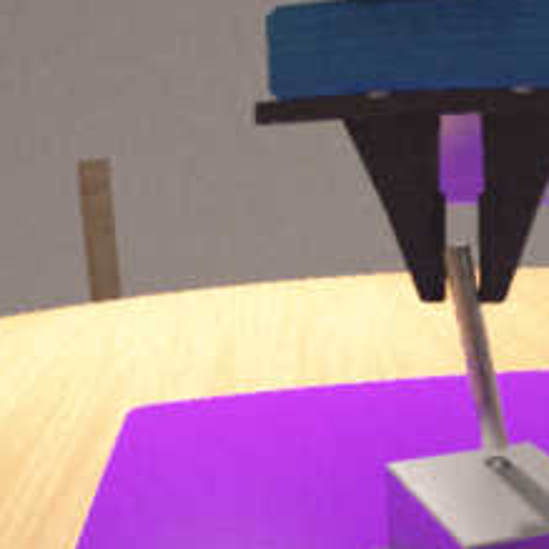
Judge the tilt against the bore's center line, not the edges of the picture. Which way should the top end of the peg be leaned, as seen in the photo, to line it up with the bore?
Right

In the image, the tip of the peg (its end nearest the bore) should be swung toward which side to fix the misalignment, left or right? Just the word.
left
